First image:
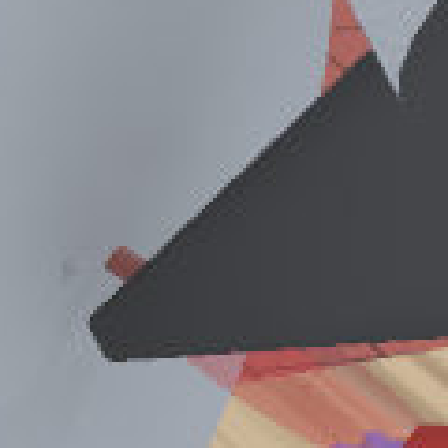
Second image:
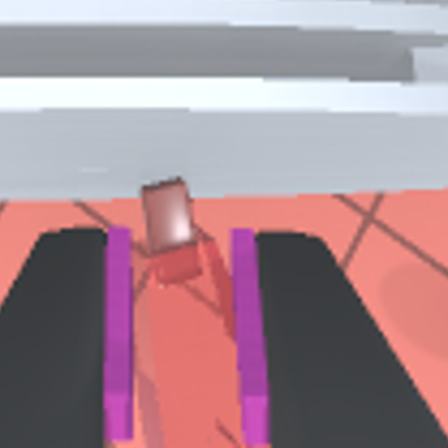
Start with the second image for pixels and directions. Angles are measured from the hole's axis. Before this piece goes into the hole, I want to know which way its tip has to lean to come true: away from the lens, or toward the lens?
Away from the lens

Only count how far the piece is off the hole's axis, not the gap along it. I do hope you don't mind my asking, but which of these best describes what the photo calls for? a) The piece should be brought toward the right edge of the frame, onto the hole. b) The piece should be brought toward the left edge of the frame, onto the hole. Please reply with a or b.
b

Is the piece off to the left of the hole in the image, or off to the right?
It's off to the right.

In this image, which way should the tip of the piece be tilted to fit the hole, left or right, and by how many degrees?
Right, 8 degrees

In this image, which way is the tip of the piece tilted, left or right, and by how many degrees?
Left, 8 degrees
